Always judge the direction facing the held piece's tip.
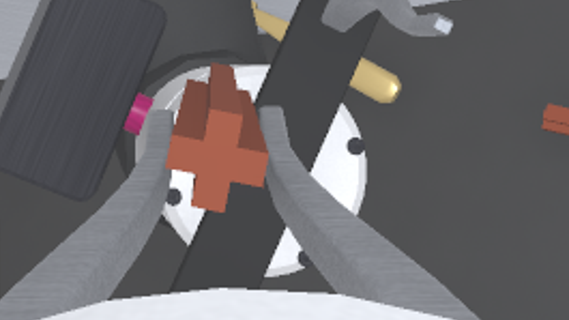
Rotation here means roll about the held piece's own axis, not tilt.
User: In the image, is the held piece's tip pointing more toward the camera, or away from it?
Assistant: away
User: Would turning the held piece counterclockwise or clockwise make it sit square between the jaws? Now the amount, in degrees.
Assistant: clockwise, 13°
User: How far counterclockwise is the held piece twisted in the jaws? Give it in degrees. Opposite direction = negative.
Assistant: 13
